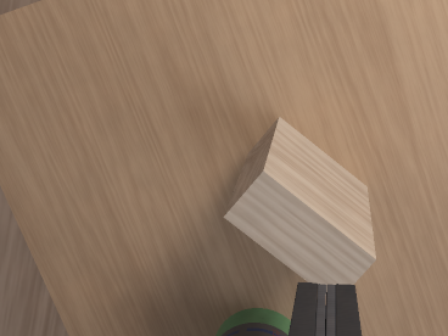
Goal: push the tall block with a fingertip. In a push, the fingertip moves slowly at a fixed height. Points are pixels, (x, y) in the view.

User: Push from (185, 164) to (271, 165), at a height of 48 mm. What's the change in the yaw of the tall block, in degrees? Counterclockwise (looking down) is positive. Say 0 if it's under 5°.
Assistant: -15
